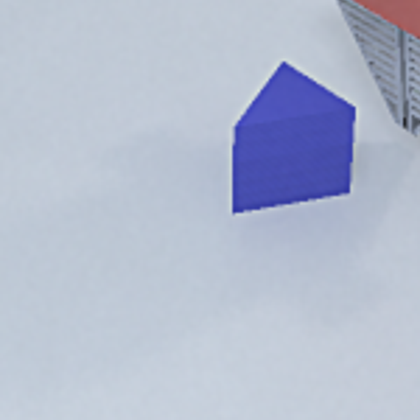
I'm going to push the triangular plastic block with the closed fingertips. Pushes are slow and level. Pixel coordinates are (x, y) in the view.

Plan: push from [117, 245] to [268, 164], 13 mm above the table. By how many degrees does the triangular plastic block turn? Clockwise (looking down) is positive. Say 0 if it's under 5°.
0
